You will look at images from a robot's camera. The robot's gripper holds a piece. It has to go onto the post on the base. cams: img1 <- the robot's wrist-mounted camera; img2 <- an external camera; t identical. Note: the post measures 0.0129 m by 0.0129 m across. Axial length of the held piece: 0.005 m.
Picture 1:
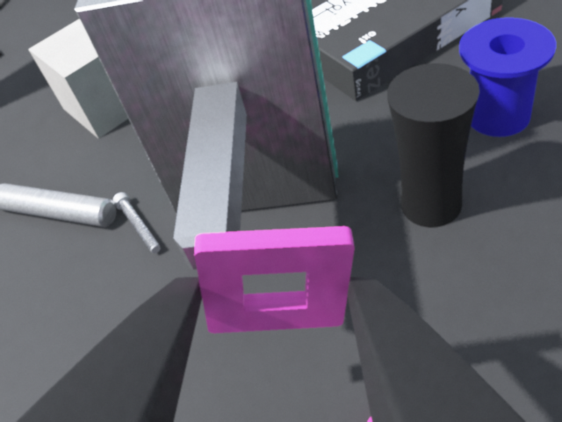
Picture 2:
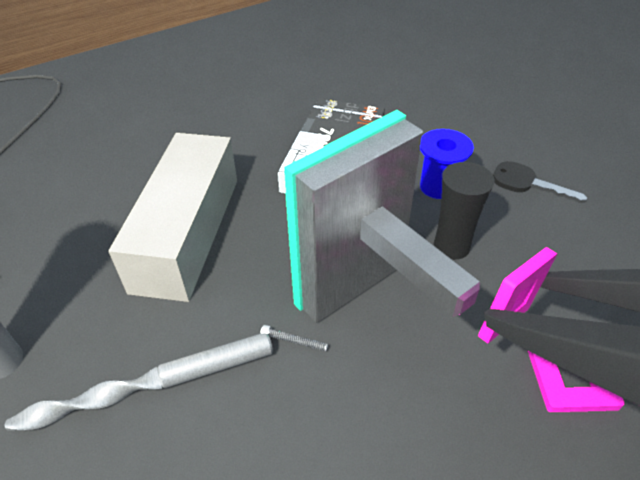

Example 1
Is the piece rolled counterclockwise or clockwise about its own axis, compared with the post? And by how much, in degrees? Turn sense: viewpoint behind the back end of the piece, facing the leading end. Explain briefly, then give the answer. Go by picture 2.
Across its leading end, its midline runs from (498, 319) to (526, 261)
Matched to the post, that would run from (502, 315) to (522, 265)
So it's rolled about 10° clockwise
Final answer: clockwise, 10 degrees
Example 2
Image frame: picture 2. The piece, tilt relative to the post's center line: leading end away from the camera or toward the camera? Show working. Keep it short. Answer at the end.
If it were straight, the piece would be seen about 75° from end-on
It's seen about 78° from end-on
Its back end leans 78 - 75 = 3° away from the camera, so its leading end points toward the camera
Final answer: toward
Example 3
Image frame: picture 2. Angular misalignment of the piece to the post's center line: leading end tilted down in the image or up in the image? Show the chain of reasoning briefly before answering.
Leading end at (512, 291)
10 mm back along its center line: (533, 306)
If it were straight, that would be at (532, 307)
The difference has a component of 1.4 px up in the image
At about 2.54 px/mm, that's 1.4 / 2.54 = 0.6 mm
Its back end leans asin(0.6 / 10) = 3° that way, so its leading end points down in the image
Final answer: down
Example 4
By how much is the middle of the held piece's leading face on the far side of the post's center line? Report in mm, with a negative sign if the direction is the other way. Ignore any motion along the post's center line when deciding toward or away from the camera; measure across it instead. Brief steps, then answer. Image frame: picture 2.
Picture 2: leading end at (512, 291), post at (469, 302)
Picture 1: leading end at (274, 274), post at (206, 257)
Let g be the gap along the axis, d the offset away from picture 2's camera, and s the offset downward in picture 2
s ≈ -13.9 mm
In picture 2 it looks 10.1 mm out along the axis: 0.96 g + 0.29 d + 0.01 s = 10.1
In picture 1 it looks 15.9 mm across the axis (right is positive): 0.84 d - 0.55 s = 15.9
Solving: g = 7.7 mm, d = 9.8 mm
Final answer: 9.8
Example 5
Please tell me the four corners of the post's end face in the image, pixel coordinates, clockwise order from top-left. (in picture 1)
(182, 247), (219, 243), (229, 265), (193, 269)
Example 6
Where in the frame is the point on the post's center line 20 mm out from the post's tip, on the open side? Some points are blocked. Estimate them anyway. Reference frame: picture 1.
(199, 330)
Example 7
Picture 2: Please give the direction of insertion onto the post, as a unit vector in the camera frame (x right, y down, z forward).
[-0.62, -0.56, 0.54]
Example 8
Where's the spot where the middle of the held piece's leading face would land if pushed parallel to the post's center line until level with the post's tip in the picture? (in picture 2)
(497, 280)
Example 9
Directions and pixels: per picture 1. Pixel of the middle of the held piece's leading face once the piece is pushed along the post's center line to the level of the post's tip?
(274, 248)
